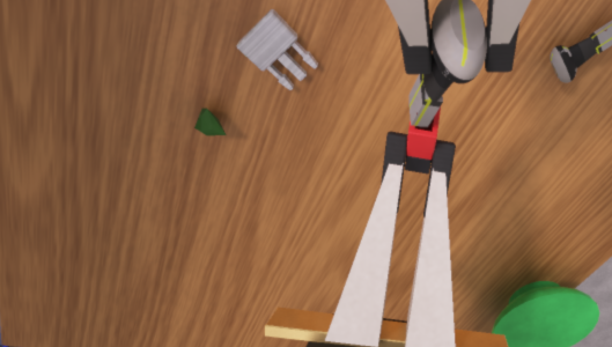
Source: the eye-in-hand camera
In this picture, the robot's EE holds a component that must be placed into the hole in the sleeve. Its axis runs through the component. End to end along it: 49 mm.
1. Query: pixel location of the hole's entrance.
(425, 116)
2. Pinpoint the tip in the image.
(416, 115)
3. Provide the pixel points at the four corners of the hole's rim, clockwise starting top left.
(418, 100), (436, 104), (432, 131), (414, 128)
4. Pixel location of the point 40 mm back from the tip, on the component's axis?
(455, 43)
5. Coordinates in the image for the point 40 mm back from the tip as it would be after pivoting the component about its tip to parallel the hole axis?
(426, 34)
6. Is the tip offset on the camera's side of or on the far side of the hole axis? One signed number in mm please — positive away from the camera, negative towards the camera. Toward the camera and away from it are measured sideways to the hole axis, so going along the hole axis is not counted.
-1.0
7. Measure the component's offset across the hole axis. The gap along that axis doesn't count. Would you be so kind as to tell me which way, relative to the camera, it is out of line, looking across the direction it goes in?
Toward the camera
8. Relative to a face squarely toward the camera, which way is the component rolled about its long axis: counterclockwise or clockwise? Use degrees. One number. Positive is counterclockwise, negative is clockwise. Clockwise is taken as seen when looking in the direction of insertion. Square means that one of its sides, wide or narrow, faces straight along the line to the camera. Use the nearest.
30
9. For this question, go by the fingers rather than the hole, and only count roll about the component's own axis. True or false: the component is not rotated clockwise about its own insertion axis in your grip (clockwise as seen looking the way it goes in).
True
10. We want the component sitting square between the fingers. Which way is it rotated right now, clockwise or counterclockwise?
Right now it's rotated counterclockwise, by 5°.
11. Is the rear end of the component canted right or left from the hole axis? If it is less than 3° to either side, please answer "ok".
Right
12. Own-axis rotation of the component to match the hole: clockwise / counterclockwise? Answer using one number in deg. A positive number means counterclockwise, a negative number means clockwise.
-12
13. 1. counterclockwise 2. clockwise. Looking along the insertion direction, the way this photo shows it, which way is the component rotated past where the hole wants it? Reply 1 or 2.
1
